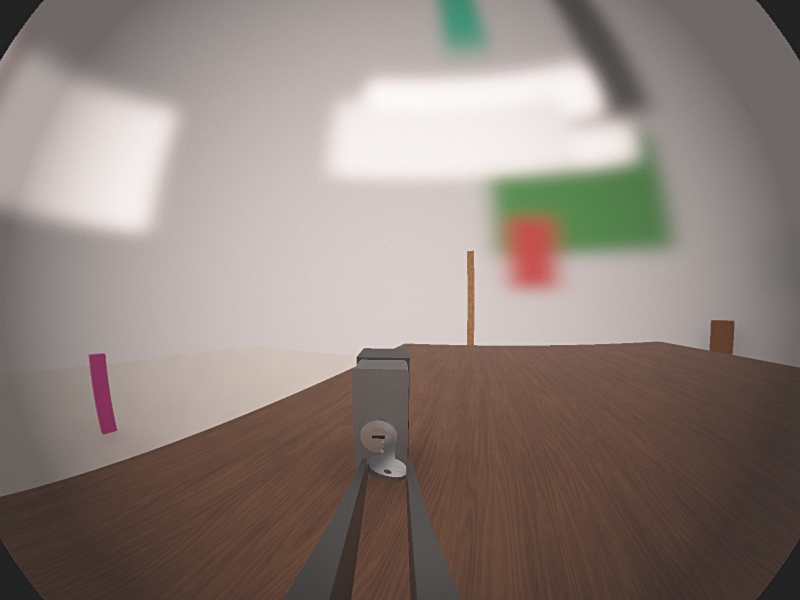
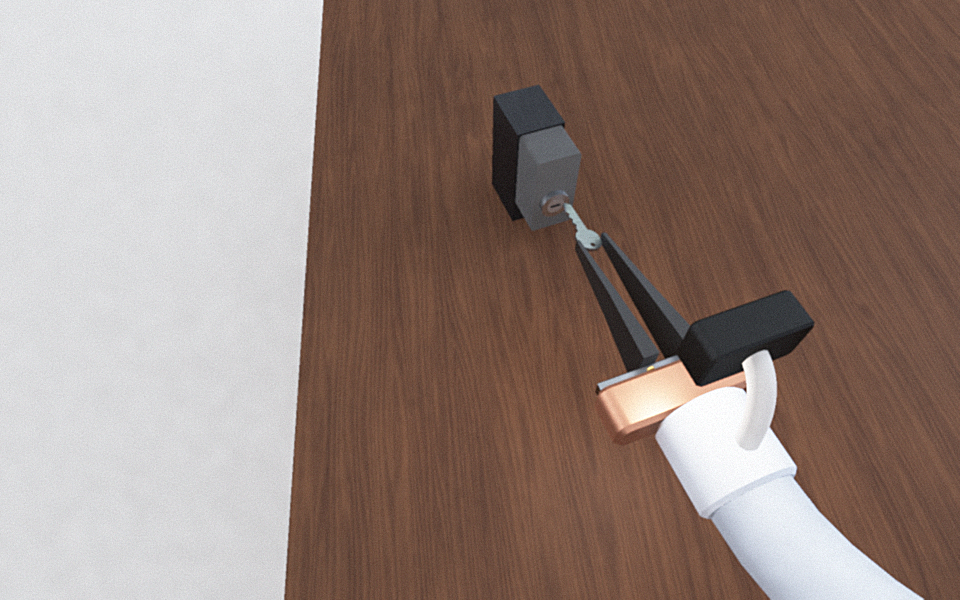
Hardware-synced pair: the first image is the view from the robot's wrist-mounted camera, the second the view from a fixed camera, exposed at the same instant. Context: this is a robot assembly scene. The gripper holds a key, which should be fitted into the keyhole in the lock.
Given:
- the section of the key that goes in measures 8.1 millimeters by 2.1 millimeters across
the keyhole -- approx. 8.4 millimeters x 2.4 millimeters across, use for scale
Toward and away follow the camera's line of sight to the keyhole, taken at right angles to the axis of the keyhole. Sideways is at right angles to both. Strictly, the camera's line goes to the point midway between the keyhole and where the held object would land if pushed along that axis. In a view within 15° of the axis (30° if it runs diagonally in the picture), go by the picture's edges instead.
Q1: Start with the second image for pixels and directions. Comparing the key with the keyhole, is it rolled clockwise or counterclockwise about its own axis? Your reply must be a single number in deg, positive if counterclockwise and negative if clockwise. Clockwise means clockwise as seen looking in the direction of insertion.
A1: -15
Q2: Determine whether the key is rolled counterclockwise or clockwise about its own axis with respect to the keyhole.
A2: Clockwise
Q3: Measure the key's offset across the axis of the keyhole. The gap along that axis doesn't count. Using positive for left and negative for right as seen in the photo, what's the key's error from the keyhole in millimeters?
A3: -6.3 mm
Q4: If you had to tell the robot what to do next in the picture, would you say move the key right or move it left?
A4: I'd say move it left.
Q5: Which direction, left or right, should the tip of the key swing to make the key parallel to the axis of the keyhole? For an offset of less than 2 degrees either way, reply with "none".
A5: none
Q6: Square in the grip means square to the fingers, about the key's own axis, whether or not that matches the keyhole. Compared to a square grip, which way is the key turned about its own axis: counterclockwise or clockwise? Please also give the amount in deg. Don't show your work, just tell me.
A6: 15 degrees clockwise
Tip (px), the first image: (387, 436)
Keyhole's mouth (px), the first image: (378, 437)
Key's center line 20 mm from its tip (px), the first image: (387, 450)
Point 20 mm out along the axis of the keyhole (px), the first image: (376, 451)
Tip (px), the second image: (564, 204)
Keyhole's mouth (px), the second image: (555, 205)
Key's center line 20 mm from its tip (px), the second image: (576, 222)
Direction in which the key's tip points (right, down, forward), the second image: [-0.38, -0.76, 0.53]
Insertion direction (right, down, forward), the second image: [-0.36, -0.77, 0.53]
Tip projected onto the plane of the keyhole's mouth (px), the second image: (562, 201)
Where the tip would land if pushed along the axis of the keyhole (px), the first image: (388, 434)
